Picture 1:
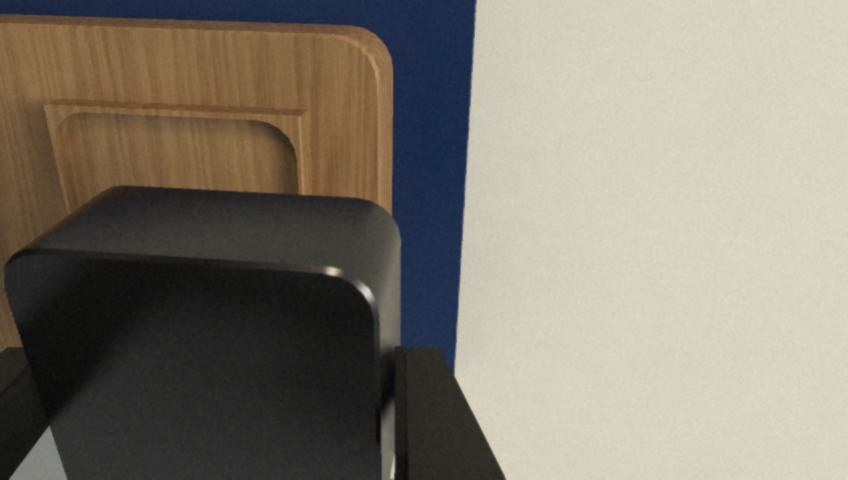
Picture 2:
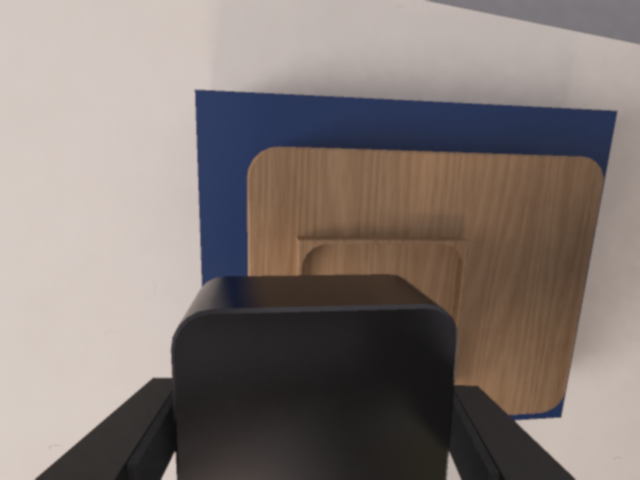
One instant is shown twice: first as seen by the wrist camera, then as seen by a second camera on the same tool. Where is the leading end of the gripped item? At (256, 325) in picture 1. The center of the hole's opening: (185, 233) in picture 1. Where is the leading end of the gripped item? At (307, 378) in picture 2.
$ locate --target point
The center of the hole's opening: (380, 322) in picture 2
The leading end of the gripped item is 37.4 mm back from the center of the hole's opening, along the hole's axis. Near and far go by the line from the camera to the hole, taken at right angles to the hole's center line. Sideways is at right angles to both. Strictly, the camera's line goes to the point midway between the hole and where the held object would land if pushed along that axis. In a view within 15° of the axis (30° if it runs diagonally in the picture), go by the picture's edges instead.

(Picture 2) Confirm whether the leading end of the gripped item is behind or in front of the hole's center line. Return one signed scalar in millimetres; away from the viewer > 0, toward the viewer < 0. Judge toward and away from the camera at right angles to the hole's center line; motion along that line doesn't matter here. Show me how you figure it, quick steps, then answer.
Picture 2: leading end at (307, 378), hole at (380, 322)
Picture 1: leading end at (256, 325), hole at (185, 233)
Let g be the gap along the axis, d the offset away from picture 2's camera, and s the offset to the right in picture 2
s ≈ -27.8 mm
In picture 2 it looks 1.7 mm out along the axis: 0.48 g + 0.86 d + 0.17 s = 1.7
In picture 1 it looks 3.1 mm out along the axis: 0.57 g - 0.27 d + 0.78 s = 3.1
Solving: g = 37.2 mm, d = -13.3 mm
Answer: -13.3
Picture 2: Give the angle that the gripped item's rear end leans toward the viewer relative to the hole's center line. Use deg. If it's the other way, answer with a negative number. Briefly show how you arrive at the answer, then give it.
If it were straight, the gripped item would be seen about 32° from end-on
It's seen about 29° from end-on
Its rear end leans 32 - 29 = 3° toward the viewer, so its leading end points away from the viewer
Answer: 3
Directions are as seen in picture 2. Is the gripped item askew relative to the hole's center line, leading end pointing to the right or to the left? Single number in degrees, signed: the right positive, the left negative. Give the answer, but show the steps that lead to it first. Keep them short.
Leading end at (307, 378)
20 mm back along its center line: (316, 424)
If it were straight, that would be at (316, 428)
The difference has a component of 2.0 px to the right
At about 4.57 px/mm, that's 2.0 / 4.57 = 0.4 mm
Its rear end leans asin(0.4 / 20) = 1° that way, so its leading end points to the left
Answer: -1
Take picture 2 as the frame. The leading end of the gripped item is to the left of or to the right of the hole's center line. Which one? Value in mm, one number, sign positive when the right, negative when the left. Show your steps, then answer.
Leading end at (307, 378), hole at (380, 322)
Gap along the axis ≈ 37.4 mm
Pushed straight in, it lands at (297, 320)
Its miss has a component of 75.6 px to the left
Scale that way ≈ 2.72 px/mm
Offset = 75.6 / 2.72 = 27.8 mm
Answer: -27.8
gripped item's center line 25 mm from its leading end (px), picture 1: (206, 412)
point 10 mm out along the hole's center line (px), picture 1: (167, 250)
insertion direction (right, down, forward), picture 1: [0.11, -0.41, 0.91]
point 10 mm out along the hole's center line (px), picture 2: (388, 334)
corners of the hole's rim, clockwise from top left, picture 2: (301, 244), (465, 244), (448, 390), (298, 398)
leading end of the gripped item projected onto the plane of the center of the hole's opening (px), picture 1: (305, 247)
